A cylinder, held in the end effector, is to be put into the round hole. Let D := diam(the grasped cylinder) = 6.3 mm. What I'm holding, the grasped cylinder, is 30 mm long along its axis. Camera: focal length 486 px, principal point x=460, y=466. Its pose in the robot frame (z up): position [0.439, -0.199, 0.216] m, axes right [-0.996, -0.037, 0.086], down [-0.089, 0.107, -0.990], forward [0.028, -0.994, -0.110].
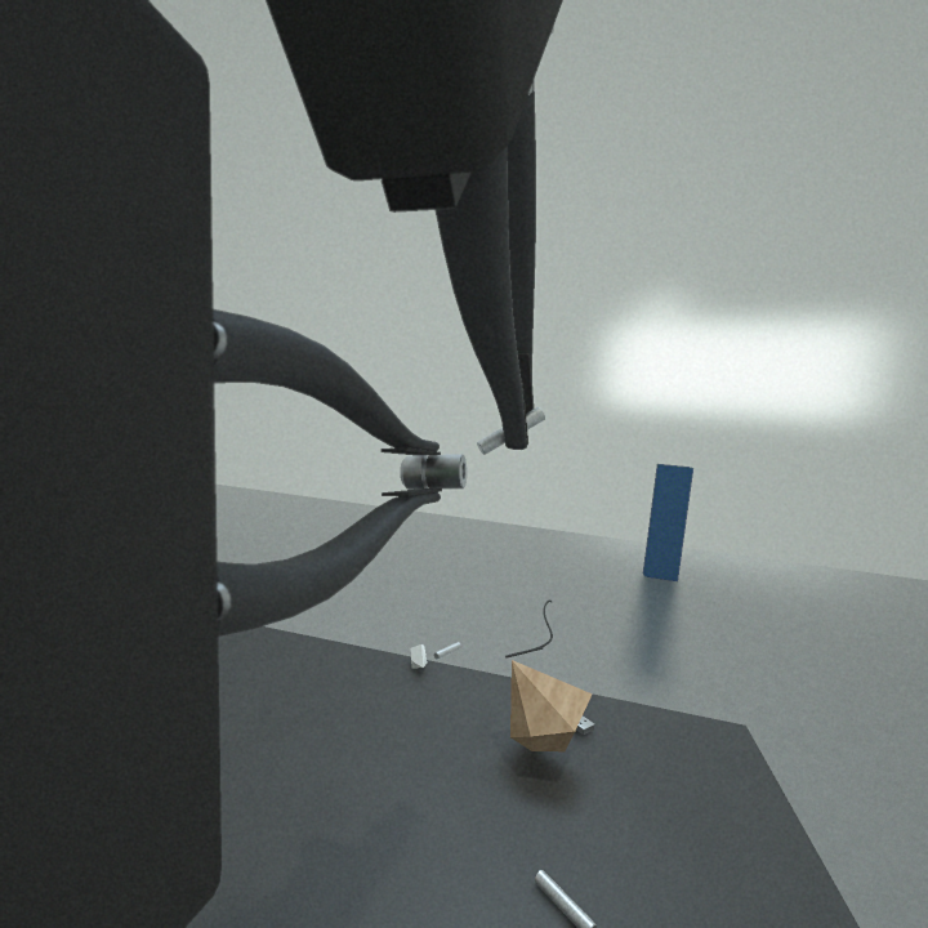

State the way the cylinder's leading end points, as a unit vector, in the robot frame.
[0.80, 0.21, -0.55]
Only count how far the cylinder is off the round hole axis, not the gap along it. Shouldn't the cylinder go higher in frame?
No
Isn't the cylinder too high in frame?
Yes
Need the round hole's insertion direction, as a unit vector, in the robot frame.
[0.98, -0.16, -0.13]
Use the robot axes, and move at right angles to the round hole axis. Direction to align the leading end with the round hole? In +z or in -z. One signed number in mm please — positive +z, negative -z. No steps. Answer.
-7.6
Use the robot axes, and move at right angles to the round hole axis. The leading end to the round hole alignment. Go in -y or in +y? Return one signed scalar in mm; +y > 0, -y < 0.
16.0
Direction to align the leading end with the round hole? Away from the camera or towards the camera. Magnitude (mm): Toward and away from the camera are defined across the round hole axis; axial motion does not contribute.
Unclear from this view: somewhere between 19.0 mm towards and 8.0 mm towards. I'd look again from closer, or from another side.
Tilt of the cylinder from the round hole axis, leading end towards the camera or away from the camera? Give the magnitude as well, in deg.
towards, 21°
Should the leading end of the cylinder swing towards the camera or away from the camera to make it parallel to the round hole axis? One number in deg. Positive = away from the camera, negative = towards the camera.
21
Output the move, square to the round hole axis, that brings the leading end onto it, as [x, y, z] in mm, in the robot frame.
[1.7, 16.0, -7.6]
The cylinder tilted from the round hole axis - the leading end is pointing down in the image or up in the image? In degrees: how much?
down, 28°
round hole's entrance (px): x=463, y=471
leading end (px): x=480, y=448
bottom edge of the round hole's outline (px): x=464, y=480
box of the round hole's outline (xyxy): [462, 462, 465, 480]
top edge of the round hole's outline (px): x=463, y=462
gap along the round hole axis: 4.0 mm
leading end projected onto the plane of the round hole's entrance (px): x=470, y=449
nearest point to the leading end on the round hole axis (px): x=474, y=471
